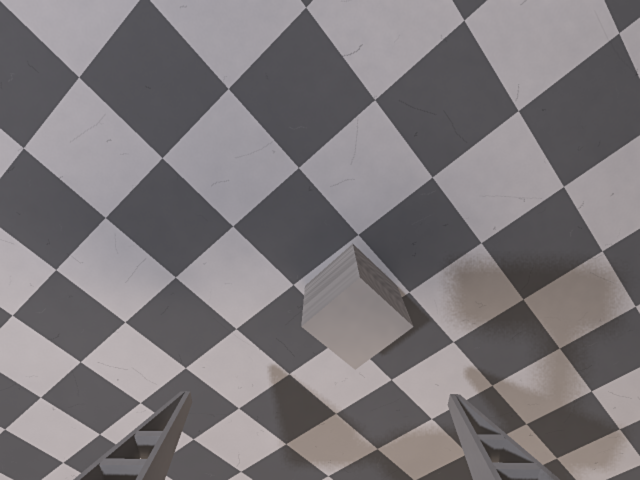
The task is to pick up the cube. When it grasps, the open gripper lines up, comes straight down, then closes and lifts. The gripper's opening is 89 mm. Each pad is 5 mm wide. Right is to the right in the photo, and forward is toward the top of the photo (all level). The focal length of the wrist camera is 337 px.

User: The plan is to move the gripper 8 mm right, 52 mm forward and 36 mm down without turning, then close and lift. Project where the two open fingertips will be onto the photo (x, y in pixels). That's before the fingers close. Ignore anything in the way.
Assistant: (224, 221) and (456, 223)

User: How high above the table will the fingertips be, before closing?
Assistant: 8 mm

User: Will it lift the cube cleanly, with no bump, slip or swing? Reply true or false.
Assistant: false

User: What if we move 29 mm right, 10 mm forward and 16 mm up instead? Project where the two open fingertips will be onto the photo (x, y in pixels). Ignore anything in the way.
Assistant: (265, 417) and (570, 420)

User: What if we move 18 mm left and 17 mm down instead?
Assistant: (161, 360) and (387, 362)

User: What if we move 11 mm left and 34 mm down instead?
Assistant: (194, 333) and (396, 335)

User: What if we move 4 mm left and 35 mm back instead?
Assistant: (193, 464) and (423, 466)

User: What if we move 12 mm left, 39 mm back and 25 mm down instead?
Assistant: (198, 415) and (391, 417)

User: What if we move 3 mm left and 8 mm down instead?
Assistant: (191, 379) and (433, 381)

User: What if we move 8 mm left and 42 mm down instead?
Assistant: (206, 322) and (400, 324)

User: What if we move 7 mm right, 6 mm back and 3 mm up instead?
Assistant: (209, 417) and (469, 420)
